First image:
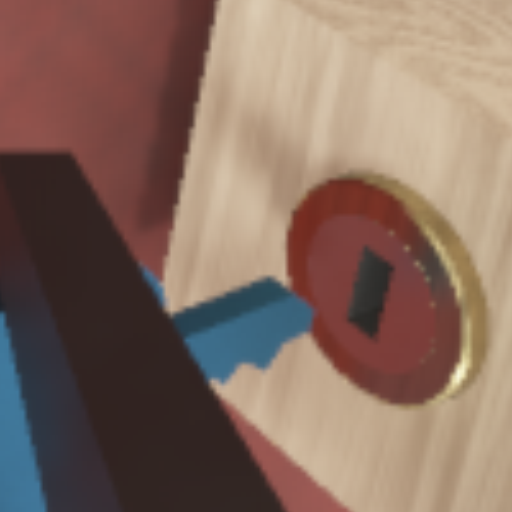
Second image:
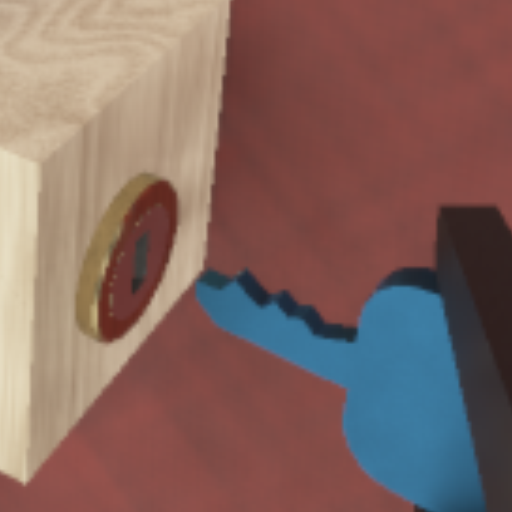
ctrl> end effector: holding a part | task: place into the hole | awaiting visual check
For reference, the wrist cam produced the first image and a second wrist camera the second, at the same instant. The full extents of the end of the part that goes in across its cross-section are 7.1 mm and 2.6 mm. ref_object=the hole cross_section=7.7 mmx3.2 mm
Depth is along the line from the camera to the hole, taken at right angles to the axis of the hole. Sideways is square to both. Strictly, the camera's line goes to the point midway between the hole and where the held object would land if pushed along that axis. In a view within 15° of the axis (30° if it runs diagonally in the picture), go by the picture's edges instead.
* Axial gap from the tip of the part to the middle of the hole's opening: 7 mm
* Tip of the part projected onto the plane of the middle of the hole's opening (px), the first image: [361, 287]
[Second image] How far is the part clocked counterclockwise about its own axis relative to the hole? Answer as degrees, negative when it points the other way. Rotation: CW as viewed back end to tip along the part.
0
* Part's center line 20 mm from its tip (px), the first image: [124, 382]
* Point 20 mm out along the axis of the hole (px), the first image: [195, 358]
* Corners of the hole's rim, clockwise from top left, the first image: [364, 244], [394, 266], [375, 342], [346, 319]
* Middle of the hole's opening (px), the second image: [140, 262]
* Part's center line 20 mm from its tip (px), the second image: [366, 360]
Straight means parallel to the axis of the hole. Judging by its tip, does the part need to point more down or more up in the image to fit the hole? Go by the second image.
down
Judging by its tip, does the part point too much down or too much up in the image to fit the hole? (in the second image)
up
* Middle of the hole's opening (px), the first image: [369, 293]
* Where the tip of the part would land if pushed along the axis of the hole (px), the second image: [144, 257]
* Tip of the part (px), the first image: [299, 310]
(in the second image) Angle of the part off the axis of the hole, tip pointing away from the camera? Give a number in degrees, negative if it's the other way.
1
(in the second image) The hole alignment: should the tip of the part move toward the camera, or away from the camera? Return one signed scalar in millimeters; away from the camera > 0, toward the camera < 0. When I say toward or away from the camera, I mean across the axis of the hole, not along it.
-1
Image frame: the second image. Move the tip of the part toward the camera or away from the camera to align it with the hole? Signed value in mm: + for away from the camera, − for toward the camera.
-1
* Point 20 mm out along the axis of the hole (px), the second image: [302, 332]
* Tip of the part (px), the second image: [201, 281]
